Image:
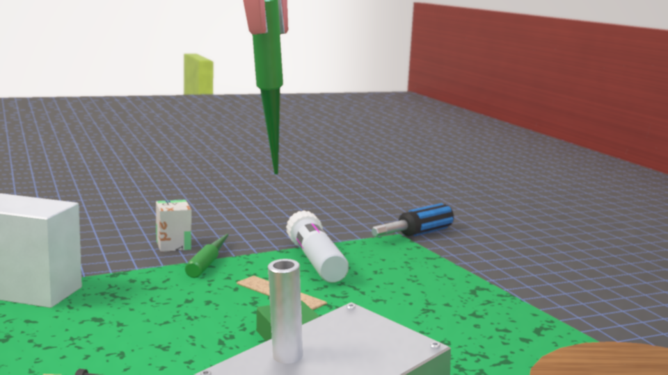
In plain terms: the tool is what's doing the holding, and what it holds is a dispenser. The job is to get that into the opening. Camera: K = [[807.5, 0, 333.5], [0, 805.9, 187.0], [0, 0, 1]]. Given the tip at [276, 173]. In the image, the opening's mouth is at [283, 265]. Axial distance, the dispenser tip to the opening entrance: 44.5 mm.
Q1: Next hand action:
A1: Swing the dispenser's rear end 2.6° farther from the camera, pivoting on its tip. Move the dispenser 1.4 mm right and 1.0 mm closer to the camera. Then push it straight in.

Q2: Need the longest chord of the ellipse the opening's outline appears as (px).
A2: 22 px

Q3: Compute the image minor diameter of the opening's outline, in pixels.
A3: 9 px

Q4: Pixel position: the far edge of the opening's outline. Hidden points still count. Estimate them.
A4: [283, 260]

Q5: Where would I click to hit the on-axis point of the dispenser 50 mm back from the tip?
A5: [268, 64]

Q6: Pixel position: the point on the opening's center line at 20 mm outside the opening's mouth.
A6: [281, 225]

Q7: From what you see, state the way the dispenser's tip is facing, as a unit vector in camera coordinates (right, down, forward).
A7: [0.04, 0.93, 0.37]

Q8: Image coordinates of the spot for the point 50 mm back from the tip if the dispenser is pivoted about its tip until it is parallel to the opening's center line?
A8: [271, 63]

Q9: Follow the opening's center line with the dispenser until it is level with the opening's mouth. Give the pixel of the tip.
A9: [280, 264]
